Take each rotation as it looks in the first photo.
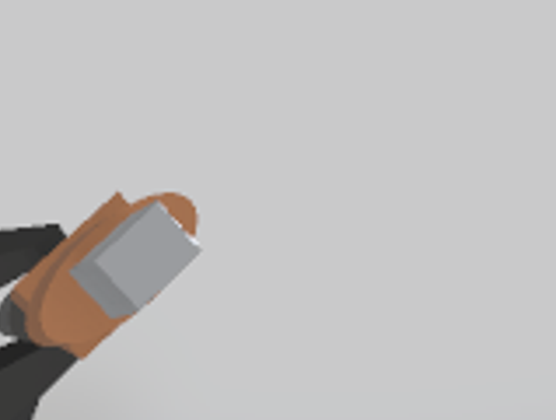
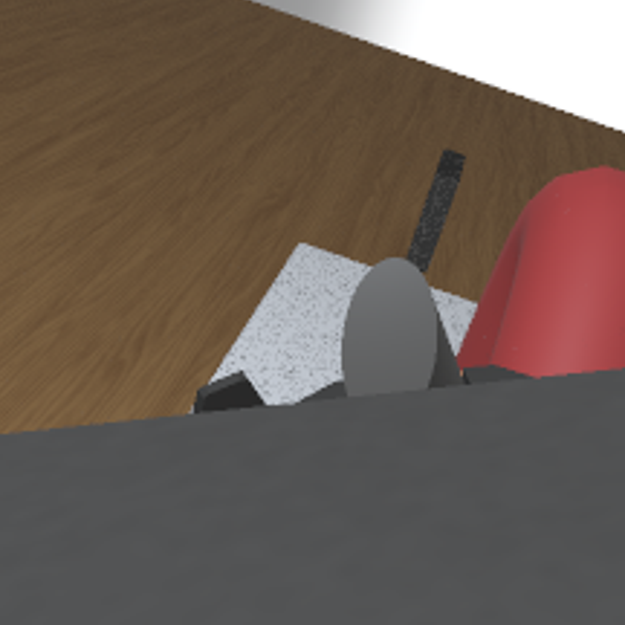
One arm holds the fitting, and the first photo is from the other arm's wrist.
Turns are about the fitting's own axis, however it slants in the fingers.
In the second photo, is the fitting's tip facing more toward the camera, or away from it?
away
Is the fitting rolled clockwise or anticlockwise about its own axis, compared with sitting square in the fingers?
anticlockwise
